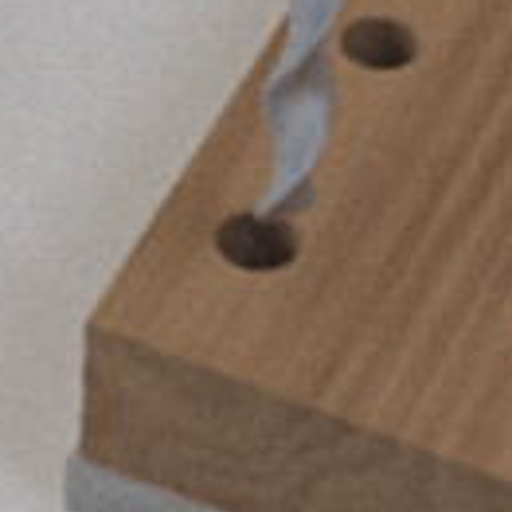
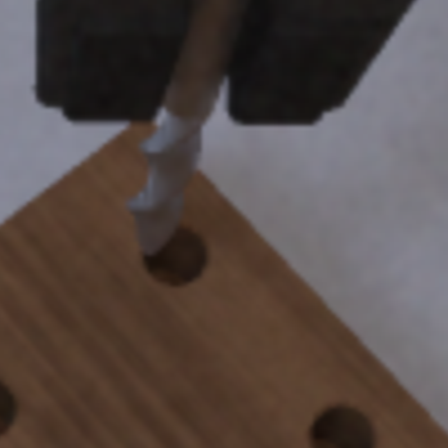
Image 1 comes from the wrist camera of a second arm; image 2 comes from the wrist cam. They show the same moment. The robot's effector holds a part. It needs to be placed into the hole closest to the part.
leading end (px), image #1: [285, 206]
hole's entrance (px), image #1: [258, 237]
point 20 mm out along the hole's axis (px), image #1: [274, 86]
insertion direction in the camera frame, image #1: [-0.04, 0.65, 0.76]
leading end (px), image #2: [148, 230]
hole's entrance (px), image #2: [175, 254]
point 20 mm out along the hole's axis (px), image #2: [195, 195]
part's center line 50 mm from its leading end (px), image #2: [199, 40]
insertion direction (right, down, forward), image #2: [0.01, 0.51, 0.86]
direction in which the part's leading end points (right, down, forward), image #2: [0.01, 0.51, 0.86]
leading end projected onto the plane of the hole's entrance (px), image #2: [141, 254]
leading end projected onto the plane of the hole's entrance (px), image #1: [278, 268]
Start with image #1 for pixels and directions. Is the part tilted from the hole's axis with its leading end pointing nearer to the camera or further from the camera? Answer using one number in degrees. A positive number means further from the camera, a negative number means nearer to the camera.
0
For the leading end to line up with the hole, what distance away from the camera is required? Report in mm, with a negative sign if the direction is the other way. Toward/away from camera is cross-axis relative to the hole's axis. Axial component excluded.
3.8
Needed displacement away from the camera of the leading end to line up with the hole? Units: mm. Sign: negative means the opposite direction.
3.8
